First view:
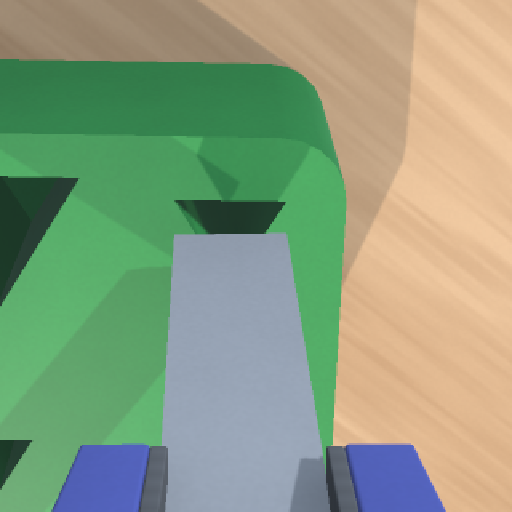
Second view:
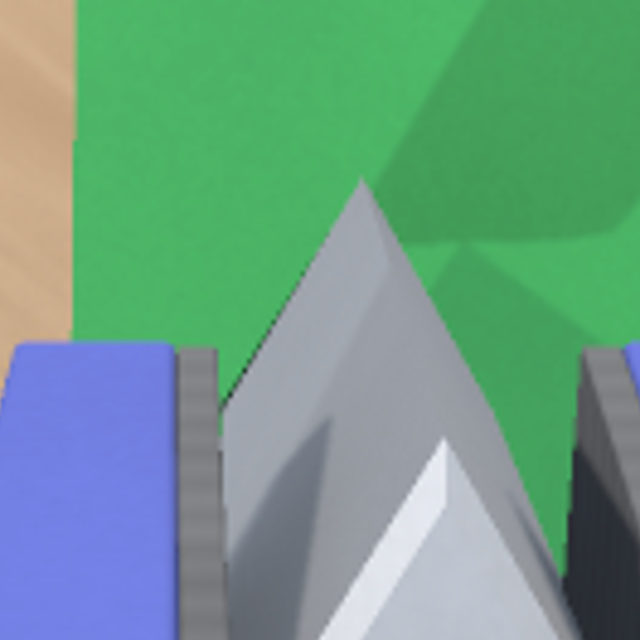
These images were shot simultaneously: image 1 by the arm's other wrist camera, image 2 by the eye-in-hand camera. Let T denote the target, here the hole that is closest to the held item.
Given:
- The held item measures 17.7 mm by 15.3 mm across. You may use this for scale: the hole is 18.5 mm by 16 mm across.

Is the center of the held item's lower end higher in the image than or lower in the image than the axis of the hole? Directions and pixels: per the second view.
higher
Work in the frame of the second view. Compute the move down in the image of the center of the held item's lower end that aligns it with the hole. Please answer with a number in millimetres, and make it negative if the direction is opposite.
1.7
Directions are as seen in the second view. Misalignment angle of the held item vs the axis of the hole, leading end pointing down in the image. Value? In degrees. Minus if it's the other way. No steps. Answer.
1
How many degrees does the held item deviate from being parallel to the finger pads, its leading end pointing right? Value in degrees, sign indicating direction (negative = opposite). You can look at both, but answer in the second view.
2
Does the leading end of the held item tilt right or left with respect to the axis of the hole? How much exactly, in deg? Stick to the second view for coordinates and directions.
right, 1 degree
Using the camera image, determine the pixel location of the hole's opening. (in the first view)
(229, 229)
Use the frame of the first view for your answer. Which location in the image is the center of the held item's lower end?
(230, 258)
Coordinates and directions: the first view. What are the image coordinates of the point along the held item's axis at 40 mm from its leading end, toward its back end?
(239, 438)
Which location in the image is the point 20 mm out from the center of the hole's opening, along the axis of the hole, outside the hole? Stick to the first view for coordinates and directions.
(230, 297)
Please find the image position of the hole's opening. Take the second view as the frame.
(354, 340)
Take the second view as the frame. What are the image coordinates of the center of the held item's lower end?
(358, 331)
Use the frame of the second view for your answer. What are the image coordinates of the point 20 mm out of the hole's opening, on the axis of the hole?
(371, 402)
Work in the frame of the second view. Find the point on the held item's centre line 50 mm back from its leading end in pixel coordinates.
(396, 509)
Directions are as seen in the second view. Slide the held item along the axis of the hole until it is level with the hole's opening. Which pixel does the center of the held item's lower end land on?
(353, 315)
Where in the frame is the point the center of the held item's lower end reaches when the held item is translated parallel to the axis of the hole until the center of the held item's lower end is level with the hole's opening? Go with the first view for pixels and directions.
(230, 239)
